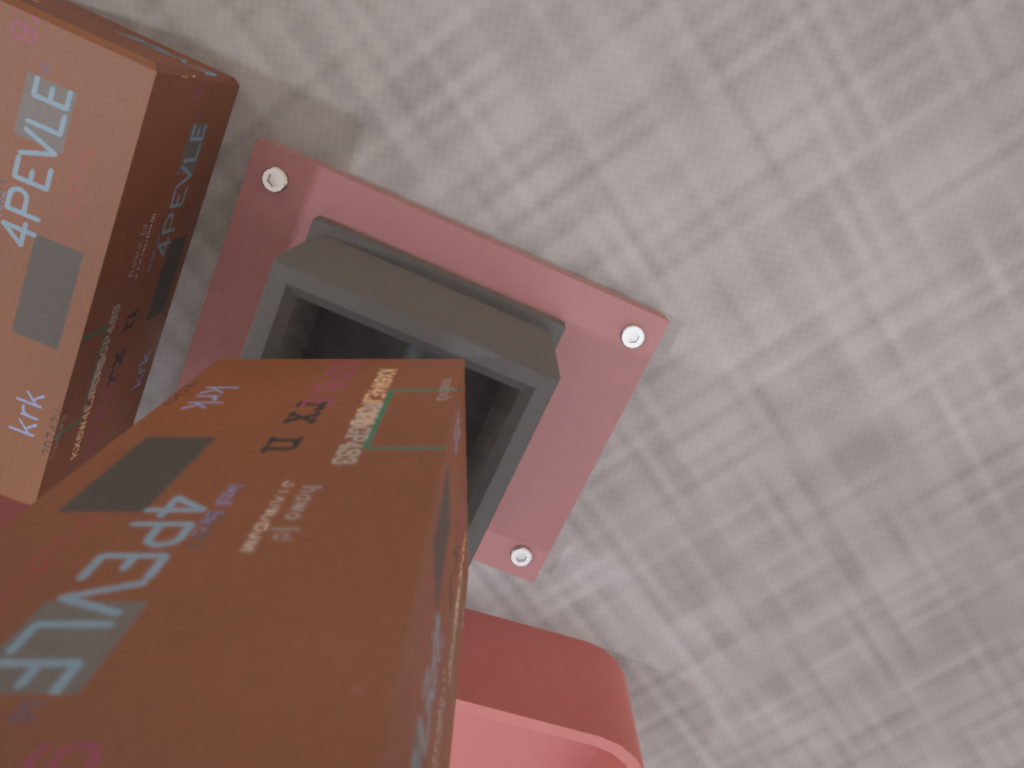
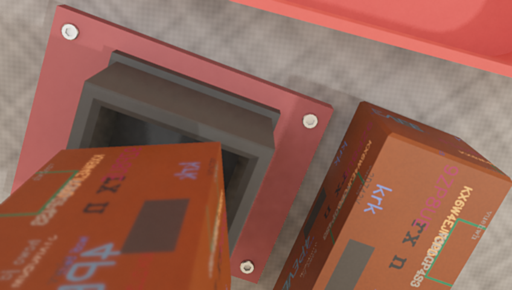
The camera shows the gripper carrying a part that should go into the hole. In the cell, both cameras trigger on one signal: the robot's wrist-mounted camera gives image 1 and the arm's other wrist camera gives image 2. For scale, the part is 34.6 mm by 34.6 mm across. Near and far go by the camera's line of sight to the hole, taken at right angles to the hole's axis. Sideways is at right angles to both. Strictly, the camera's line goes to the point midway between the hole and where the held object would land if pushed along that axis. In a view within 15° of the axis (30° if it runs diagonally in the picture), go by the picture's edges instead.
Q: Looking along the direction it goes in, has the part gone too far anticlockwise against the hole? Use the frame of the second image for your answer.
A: Yes

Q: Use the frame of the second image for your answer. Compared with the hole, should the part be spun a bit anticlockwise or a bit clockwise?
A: clockwise

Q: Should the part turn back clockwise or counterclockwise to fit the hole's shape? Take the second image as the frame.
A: clockwise

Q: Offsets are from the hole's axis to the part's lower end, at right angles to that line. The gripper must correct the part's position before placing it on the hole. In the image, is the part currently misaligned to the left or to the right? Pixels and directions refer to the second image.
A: To the right

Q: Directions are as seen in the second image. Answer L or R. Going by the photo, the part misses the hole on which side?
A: R
